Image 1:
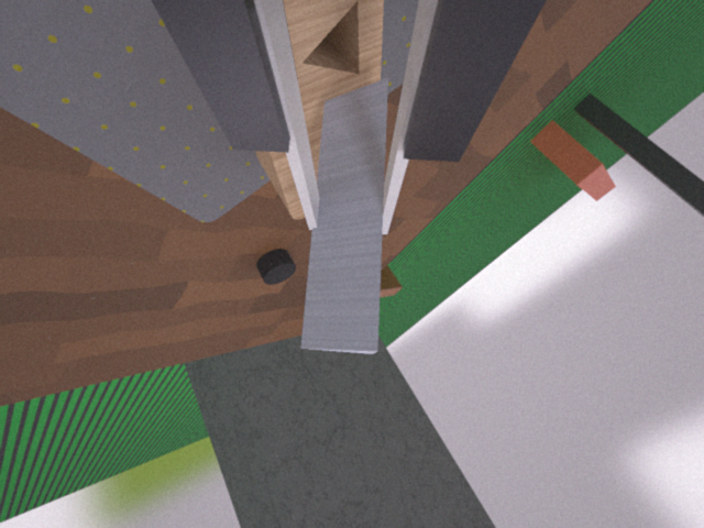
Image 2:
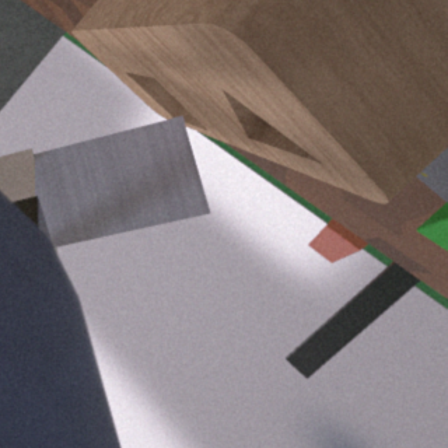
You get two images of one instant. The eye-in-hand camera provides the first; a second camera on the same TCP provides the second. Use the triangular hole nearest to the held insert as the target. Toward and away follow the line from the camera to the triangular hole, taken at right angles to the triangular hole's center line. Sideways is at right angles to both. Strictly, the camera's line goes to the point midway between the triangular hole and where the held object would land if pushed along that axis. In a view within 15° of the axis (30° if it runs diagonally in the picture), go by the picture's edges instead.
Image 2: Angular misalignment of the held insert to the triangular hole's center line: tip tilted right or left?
right

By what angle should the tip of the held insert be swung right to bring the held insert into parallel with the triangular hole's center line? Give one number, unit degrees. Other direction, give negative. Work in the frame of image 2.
-33

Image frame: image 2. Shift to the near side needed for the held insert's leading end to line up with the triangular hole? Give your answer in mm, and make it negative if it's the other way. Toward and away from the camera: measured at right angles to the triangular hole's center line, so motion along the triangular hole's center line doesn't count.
13.4
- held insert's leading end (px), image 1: (364, 103)
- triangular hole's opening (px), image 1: (340, 47)
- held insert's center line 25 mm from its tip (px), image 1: (361, 151)
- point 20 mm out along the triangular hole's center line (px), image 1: (363, 74)
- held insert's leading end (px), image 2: (190, 167)
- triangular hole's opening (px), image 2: (262, 129)
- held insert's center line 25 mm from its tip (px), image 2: (114, 185)
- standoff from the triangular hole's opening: 19.3 mm
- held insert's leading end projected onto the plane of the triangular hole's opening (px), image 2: (233, 122)
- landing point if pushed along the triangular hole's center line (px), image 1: (343, 79)
